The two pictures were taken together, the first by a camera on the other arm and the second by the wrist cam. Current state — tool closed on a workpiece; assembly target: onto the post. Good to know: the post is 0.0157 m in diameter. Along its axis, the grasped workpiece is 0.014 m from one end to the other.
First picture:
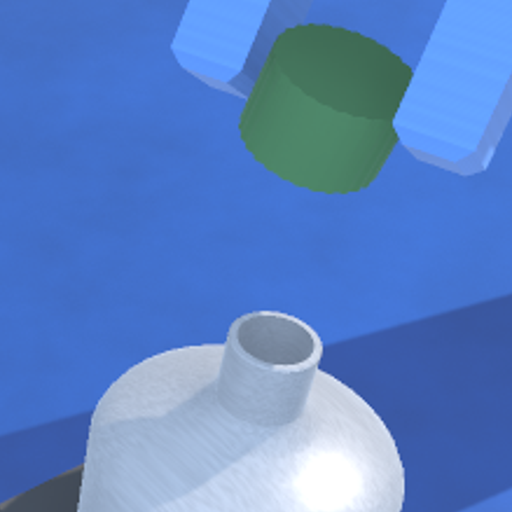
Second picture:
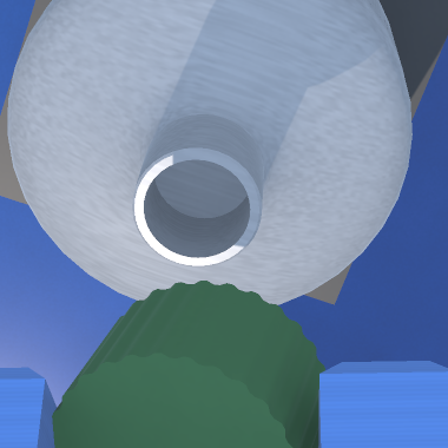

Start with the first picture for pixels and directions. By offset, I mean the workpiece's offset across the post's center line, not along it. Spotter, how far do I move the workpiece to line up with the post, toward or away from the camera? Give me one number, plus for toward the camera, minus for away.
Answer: +4.6 mm
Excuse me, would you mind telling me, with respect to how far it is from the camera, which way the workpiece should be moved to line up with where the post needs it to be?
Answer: Nearer the camera
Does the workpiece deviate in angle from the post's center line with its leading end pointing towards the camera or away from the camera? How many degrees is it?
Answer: 4° away
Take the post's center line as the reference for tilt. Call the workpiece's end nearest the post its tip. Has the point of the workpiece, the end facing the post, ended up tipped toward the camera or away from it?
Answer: Away from it
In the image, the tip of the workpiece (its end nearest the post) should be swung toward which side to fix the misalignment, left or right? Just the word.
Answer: right
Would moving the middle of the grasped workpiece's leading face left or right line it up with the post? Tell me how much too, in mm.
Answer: 2.9 mm right
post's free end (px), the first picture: (275, 339)
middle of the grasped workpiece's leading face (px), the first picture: (308, 144)
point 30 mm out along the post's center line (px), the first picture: (316, 190)
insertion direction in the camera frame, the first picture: [-0.04, 0.75, 0.67]
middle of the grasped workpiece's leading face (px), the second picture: (214, 387)
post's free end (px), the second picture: (196, 209)
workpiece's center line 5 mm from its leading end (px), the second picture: (200, 415)
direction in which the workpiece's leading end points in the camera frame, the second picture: [0.18, -0.32, 0.93]
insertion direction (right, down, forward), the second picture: [-0.02, -0.33, 0.94]
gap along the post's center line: 34.9 mm
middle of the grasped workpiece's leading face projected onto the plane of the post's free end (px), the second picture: (231, 236)
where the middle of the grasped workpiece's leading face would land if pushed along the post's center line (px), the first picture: (262, 319)
